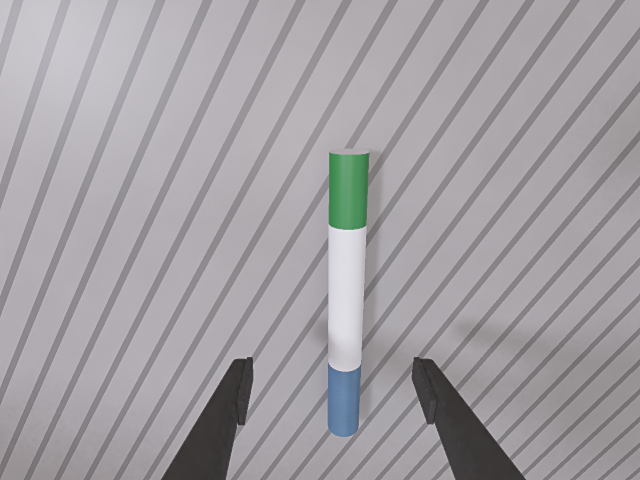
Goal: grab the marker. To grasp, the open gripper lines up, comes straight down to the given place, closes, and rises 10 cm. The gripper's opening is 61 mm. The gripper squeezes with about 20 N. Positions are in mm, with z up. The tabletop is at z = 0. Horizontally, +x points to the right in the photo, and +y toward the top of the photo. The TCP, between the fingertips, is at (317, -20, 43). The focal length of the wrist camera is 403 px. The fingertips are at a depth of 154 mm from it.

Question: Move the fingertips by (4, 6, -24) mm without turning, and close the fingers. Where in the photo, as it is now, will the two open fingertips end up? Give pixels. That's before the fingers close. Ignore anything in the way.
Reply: (269, 318) and (410, 319)

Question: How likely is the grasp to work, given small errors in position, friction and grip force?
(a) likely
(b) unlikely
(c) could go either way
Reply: b
